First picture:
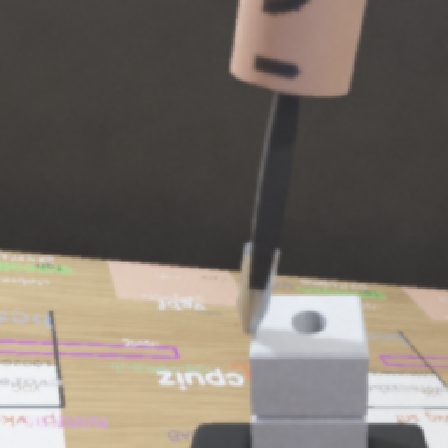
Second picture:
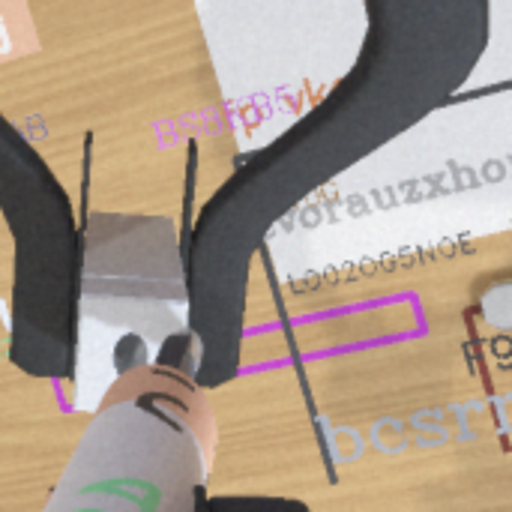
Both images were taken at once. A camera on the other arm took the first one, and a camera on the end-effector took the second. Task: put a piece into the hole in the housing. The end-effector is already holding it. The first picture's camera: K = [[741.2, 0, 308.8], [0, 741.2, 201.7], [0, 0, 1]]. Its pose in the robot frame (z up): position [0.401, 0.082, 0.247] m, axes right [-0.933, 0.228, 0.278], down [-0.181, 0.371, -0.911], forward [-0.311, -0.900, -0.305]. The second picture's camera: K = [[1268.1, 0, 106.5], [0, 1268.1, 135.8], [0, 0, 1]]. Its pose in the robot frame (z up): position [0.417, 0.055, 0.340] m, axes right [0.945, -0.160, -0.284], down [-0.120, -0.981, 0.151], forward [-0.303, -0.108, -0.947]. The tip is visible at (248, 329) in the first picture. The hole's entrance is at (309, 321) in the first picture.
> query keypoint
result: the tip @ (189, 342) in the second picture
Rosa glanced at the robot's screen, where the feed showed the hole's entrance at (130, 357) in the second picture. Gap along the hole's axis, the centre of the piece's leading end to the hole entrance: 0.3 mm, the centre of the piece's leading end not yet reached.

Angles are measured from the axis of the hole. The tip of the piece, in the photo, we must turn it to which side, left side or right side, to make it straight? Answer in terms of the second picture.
left
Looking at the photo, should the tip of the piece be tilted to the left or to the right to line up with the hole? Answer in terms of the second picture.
To the left.
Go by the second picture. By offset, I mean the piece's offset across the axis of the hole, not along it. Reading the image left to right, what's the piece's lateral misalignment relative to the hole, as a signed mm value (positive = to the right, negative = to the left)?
+6.6 mm
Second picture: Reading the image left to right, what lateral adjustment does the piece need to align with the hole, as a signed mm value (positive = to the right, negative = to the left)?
-6.6 mm
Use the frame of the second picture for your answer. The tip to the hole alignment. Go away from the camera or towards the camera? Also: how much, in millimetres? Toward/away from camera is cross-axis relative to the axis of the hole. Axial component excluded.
away, 1.2 mm
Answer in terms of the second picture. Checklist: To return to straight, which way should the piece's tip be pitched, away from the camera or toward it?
The tip should be pitched 2° toward the camera.
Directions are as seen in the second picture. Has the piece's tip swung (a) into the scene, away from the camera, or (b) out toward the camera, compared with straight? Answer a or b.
a
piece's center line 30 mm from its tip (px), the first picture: (296, 39)
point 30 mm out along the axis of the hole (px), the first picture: (309, 34)
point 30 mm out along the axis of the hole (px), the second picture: (133, 477)
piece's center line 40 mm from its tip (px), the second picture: (131, 497)
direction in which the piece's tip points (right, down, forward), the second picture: [0.18, -0.15, 0.97]
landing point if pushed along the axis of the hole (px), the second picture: (188, 341)
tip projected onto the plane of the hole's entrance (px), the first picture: (248, 331)
